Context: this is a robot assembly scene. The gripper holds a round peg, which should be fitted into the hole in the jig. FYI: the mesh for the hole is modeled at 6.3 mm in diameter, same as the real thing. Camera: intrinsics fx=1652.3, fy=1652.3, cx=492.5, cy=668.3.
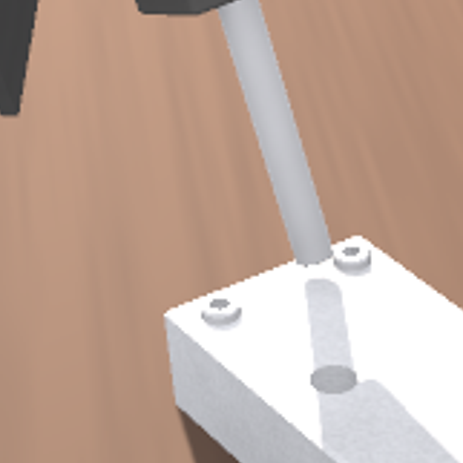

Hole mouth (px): (333, 379)
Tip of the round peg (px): (315, 259)
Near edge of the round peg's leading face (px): (314, 266)
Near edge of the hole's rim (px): (334, 394)
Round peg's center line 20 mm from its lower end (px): (271, 114)
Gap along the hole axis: 2.6 mm
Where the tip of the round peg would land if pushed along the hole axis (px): (316, 275)
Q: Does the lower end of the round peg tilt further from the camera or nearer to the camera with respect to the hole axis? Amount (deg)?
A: Nearer, 14°
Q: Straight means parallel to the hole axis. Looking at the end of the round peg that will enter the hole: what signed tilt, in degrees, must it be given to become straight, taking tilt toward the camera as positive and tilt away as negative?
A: -14°
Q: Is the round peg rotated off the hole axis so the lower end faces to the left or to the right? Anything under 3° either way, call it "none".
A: Right
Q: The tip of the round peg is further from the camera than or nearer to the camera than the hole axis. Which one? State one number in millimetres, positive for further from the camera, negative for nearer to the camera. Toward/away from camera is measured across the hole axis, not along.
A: 24.0
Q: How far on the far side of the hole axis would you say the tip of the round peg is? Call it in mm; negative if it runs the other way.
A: 24.0
